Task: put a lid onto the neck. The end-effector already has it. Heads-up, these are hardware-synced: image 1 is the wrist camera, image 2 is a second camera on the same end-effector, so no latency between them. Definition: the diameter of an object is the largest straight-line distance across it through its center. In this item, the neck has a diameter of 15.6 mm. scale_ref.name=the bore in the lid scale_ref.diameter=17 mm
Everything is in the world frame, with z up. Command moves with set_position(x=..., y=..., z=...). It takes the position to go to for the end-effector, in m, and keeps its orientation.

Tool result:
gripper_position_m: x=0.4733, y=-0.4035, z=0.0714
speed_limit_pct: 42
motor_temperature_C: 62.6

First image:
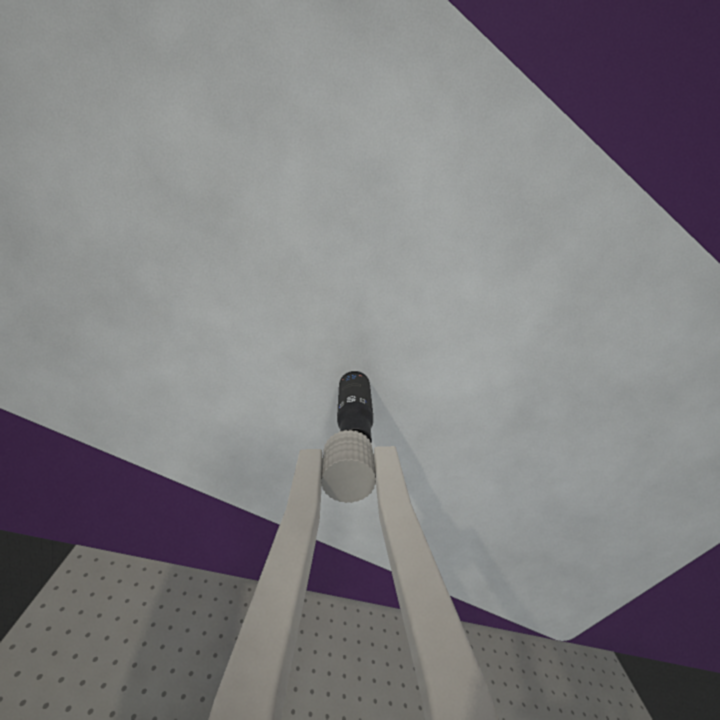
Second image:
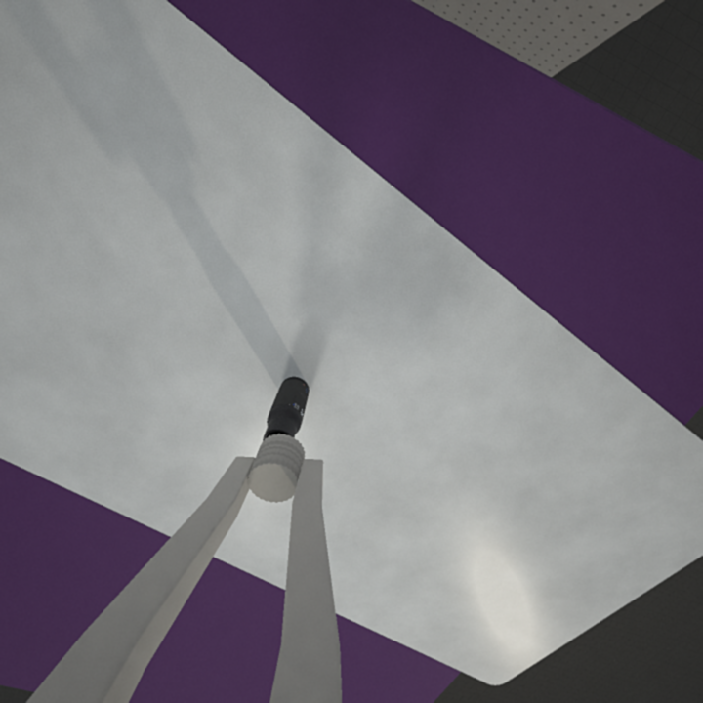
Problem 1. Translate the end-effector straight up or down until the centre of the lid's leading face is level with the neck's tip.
set_position(x=0.4733, y=-0.4035, z=0.0637)
